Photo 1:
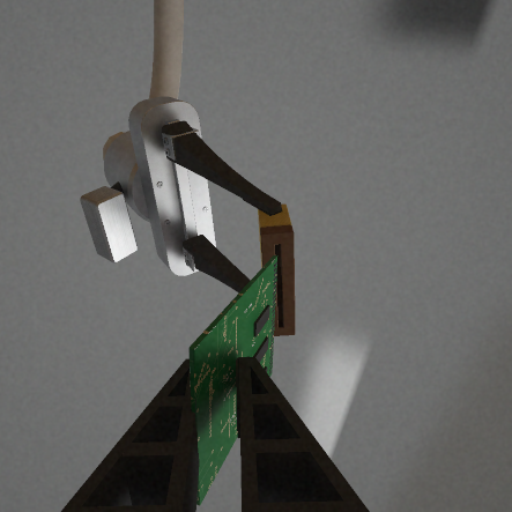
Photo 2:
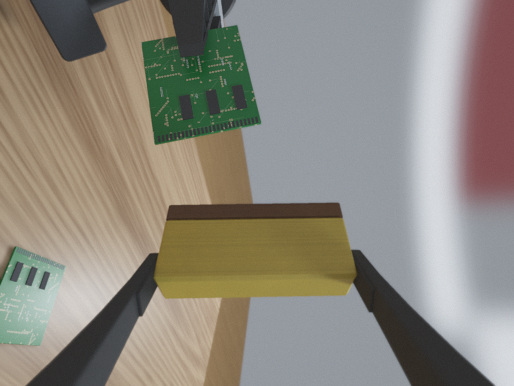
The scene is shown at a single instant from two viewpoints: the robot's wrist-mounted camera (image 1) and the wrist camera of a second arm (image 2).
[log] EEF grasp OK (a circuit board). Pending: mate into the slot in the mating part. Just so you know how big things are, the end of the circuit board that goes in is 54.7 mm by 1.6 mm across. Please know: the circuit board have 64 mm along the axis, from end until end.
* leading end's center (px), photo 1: (273,317)
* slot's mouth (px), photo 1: (279,288)
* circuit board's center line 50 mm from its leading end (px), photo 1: (217,399)
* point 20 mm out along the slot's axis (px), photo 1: (283,314)
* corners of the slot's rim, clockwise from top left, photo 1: (274,244), (280,244), (283,327), (278,327)
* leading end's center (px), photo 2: (208,134)
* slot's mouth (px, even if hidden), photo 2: (254,215)
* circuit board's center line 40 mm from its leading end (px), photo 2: (196,69)
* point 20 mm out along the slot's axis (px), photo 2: (254,180)
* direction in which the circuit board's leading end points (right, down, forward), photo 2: [0.21, 0.93, -0.29]
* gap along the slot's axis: 46.8 mm
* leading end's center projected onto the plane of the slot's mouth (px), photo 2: (198,206)
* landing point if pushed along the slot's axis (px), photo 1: (265,254)
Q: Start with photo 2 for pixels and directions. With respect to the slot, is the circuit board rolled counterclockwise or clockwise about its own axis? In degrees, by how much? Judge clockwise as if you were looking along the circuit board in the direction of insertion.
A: clockwise, 3.2 degrees
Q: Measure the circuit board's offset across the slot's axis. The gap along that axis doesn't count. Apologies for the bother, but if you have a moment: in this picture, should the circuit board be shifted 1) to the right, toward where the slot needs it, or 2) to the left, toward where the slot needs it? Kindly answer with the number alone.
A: 1
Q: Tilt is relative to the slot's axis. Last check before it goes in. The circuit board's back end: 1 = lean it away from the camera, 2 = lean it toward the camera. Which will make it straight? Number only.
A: 1
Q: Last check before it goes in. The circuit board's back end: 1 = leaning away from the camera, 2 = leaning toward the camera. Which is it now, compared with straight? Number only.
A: 2
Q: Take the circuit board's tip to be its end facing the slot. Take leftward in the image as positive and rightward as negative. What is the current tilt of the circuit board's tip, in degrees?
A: -13.7°
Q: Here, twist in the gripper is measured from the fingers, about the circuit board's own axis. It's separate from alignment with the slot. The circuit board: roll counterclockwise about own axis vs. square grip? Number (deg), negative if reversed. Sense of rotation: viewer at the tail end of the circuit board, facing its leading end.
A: -2.4
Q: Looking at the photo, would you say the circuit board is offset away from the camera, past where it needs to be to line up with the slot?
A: No
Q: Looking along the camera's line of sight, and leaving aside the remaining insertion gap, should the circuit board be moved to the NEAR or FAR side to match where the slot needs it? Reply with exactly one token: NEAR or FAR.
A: FAR
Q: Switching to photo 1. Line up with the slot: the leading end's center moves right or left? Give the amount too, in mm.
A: right, 4.8 mm
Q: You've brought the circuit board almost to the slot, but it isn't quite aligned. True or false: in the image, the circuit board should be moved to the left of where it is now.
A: False
